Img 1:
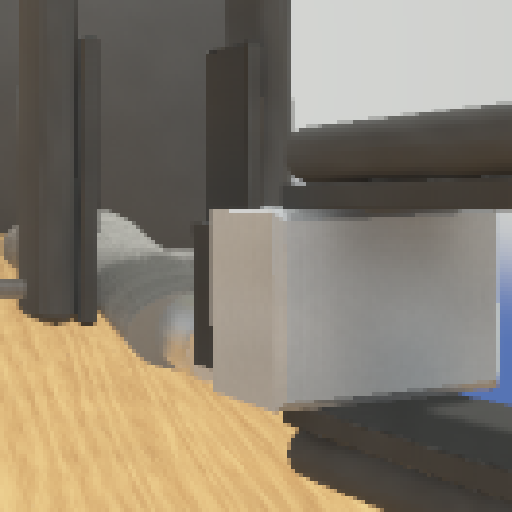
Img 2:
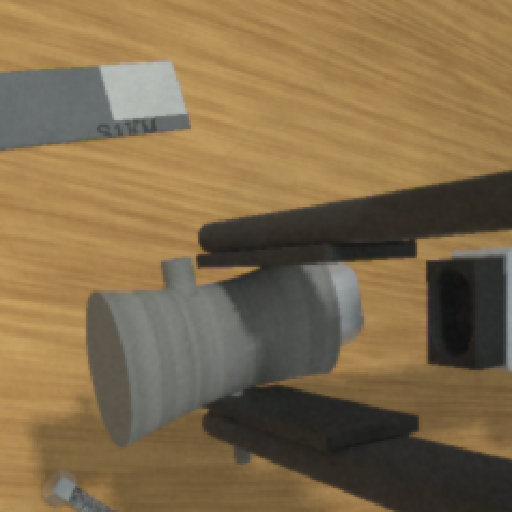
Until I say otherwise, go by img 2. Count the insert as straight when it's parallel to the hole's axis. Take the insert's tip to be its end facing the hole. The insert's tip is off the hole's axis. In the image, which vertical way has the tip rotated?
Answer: Up
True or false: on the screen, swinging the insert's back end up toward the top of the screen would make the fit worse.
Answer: False
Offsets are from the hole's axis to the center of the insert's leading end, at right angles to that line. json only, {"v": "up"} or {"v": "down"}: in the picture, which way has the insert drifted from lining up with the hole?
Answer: {"v": "up"}
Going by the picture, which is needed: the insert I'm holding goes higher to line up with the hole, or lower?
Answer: lower
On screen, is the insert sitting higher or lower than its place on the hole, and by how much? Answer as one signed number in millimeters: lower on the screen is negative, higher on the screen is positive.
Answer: +4.6 mm
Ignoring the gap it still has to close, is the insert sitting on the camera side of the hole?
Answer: No
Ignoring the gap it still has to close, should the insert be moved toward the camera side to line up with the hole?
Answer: Yes
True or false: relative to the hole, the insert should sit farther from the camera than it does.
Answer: False
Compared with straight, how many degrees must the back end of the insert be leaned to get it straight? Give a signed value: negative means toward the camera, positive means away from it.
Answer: +11°
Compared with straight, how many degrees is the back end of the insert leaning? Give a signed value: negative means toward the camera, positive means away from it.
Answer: -11°
